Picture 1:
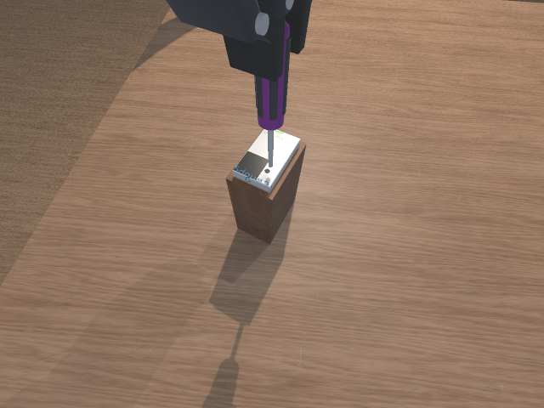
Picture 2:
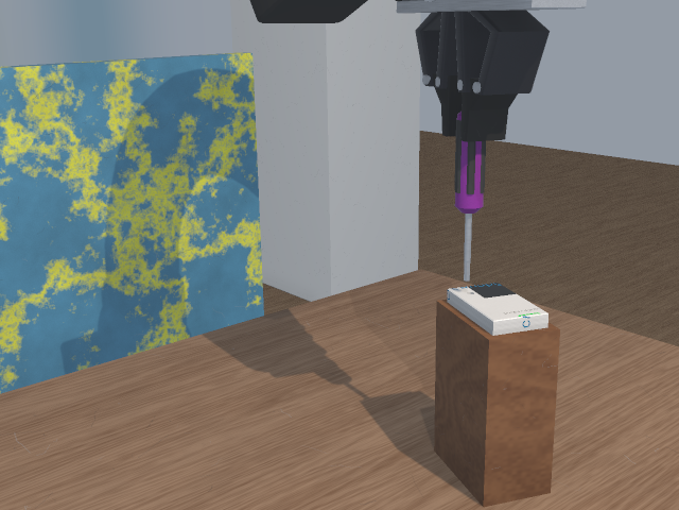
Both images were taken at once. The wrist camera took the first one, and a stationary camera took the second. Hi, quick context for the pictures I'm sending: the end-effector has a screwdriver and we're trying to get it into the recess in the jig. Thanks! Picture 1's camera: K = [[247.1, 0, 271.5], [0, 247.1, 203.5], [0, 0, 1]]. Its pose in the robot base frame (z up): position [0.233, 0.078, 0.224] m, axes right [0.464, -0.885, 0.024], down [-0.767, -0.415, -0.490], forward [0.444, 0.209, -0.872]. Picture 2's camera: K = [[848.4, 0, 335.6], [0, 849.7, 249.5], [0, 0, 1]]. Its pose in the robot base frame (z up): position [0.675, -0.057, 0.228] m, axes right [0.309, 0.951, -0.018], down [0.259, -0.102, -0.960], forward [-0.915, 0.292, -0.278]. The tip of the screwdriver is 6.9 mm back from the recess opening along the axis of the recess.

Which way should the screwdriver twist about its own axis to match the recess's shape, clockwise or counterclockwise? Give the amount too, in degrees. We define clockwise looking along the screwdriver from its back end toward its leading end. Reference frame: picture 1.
Hard to tell from this view: probably between 26° clockwise and 22° counterclockwise. A closer look or another angle would help.
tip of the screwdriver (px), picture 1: [270, 165]
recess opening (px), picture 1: [267, 171]
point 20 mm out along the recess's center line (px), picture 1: [267, 150]
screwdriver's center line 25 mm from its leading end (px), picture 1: [270, 137]
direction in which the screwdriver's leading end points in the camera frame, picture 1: [-0.01, 0.48, 0.88]
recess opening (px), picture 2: [470, 293]
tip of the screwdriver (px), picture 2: [466, 280]
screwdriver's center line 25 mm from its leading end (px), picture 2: [468, 230]
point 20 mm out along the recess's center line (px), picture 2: [471, 253]
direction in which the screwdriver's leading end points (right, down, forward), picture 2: [0.01, 0.97, 0.26]
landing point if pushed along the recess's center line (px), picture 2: [466, 293]
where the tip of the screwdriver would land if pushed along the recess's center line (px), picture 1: [270, 172]
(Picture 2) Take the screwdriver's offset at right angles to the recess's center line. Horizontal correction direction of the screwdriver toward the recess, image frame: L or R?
R
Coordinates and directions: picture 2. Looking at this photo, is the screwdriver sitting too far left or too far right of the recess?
It's sitting too far left.
